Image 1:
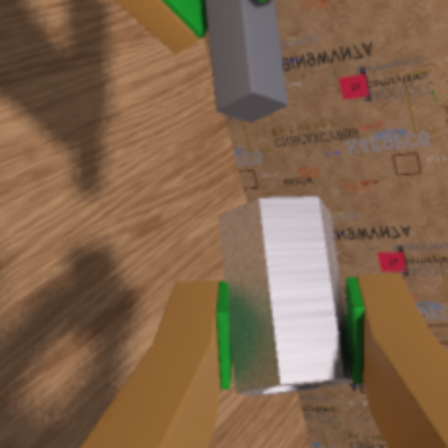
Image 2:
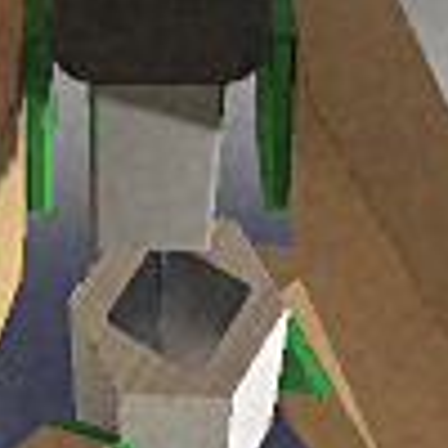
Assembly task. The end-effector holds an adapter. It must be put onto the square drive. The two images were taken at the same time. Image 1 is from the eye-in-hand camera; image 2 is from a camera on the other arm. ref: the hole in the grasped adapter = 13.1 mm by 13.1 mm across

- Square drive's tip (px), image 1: x=252, y=108
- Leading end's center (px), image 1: x=275, y=212
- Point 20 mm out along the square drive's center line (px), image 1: x=261, y=187
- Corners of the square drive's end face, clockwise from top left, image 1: x=214, y=111, x=252, y=92, x=289, y=105, x=251, y=122
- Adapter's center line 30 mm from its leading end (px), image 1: x=291, y=346
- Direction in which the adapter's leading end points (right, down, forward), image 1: [-0.12, -0.94, 0.31]
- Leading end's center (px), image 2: x=178, y=304
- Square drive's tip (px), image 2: x=150, y=196
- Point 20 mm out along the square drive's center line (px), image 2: x=147, y=274
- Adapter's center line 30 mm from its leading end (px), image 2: x=174, y=397
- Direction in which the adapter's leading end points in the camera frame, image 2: [0.00, -0.63, -0.78]
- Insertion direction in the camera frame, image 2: [0.01, -0.63, -0.78]
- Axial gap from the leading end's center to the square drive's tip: 27.3 mm
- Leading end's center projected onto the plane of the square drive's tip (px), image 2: x=185, y=200
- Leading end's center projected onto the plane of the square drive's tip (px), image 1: x=262, y=102
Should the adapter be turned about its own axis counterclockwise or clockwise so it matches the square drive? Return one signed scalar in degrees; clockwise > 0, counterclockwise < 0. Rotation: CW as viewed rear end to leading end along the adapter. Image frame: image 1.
+32.6
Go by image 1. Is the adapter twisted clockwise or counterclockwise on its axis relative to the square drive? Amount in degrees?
Counterclockwise, 32.6 degrees
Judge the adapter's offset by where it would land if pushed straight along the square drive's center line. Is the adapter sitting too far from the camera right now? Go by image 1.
No
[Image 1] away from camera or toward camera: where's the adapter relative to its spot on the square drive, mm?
toward camera, 2.8 mm
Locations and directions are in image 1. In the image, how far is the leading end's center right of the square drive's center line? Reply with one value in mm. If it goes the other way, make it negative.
+2.6
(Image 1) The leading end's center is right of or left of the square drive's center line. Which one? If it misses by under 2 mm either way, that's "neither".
Right
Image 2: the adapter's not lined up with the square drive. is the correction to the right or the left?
to the left
